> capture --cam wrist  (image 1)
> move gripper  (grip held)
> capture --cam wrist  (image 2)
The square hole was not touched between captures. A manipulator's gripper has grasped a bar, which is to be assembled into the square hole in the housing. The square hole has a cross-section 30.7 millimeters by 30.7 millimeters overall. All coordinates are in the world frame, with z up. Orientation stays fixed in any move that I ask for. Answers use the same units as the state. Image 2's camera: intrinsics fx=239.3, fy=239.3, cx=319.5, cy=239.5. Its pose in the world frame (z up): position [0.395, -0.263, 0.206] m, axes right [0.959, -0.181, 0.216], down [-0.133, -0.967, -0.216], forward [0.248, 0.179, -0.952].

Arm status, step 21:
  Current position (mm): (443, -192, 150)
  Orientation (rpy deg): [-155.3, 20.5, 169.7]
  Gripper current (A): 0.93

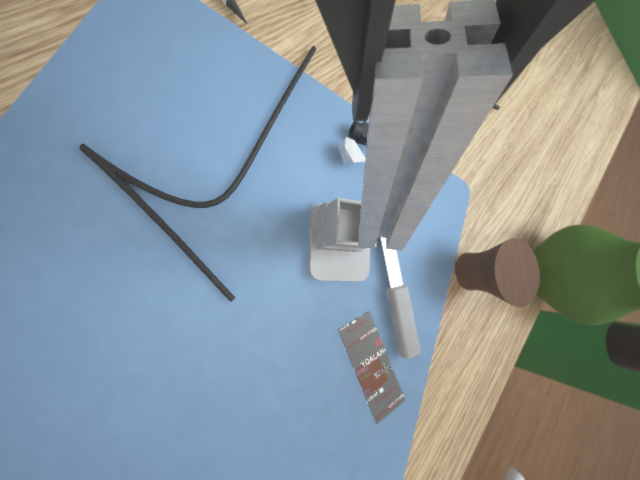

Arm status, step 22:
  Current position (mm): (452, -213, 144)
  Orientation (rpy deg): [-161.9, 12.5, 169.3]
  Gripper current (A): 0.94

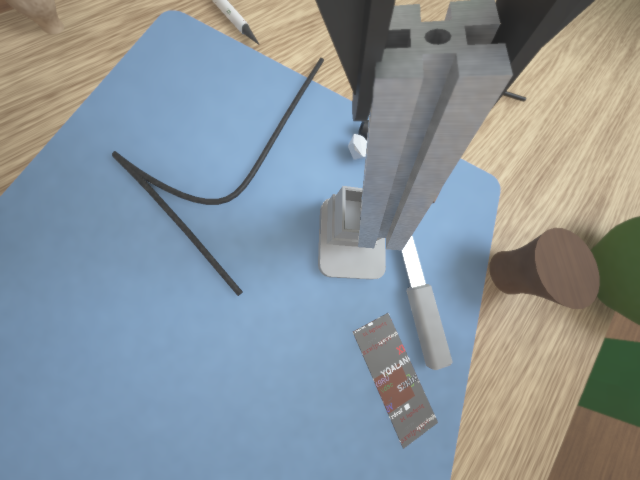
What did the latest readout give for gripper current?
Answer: 0.94 A

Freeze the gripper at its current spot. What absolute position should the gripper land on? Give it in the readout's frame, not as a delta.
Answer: (452, -213, 144)

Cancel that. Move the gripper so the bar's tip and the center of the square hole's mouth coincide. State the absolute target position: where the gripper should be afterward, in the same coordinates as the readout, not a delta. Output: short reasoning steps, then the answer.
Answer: Now at (452, -213, 144)
Move by (-4, 18, -9)
x: 452 - 4 = 448
y: -213 + 18 = -195
z: 144 - 9 = 135
Final answer: (448, -195, 135)
